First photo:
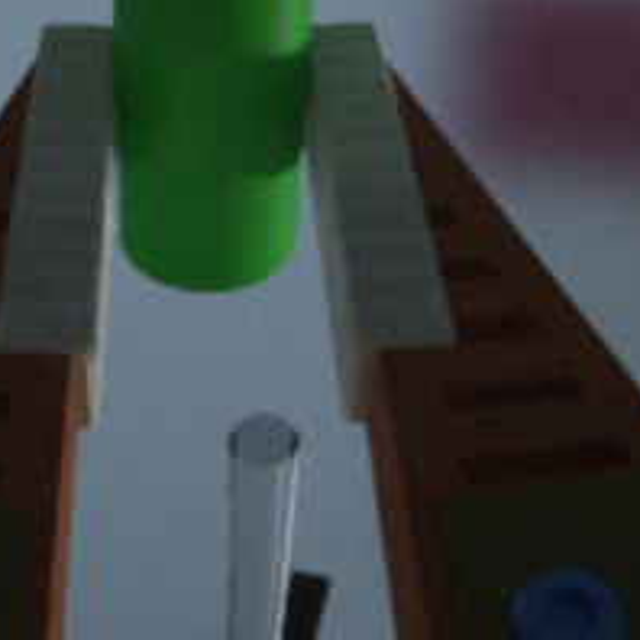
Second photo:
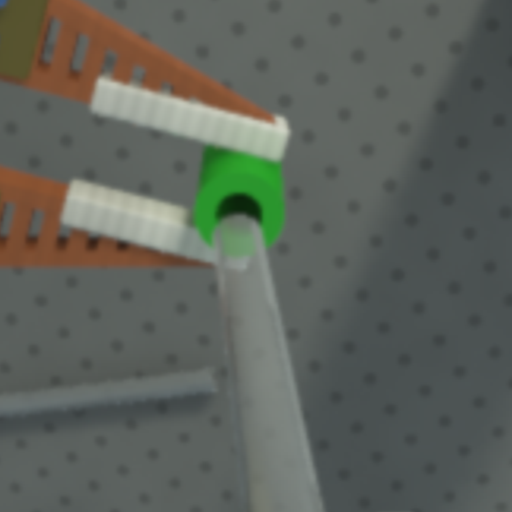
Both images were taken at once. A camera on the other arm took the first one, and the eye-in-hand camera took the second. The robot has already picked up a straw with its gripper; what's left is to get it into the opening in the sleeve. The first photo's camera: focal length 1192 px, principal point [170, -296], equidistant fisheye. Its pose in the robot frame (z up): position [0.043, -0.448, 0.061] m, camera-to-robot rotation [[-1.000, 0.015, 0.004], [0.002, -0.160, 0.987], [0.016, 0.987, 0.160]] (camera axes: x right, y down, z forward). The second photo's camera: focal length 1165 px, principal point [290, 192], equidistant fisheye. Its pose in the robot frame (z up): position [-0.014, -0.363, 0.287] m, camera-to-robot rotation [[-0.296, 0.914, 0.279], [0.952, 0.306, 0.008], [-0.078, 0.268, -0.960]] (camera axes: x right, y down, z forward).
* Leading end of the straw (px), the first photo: [263, 440]
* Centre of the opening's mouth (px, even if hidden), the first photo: [207, 233]
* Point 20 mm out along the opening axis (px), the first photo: [203, 395]
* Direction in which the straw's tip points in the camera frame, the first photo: [-0.02, -0.94, -0.34]
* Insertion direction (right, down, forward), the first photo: [0.00, -0.96, -0.27]
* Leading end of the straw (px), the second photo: [237, 238]
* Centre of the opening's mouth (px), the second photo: [239, 215]
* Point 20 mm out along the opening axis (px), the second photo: [237, 263]
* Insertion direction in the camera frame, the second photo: [-0.03, -0.32, 0.95]
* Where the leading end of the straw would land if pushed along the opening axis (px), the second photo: [240, 180]
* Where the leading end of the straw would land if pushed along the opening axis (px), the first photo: [278, 244]
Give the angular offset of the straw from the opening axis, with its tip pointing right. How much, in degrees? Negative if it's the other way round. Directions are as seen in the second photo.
-4
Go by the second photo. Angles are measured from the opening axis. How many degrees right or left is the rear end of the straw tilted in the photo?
4° right.
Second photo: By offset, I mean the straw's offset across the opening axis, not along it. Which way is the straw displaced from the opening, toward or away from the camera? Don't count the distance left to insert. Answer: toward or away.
toward
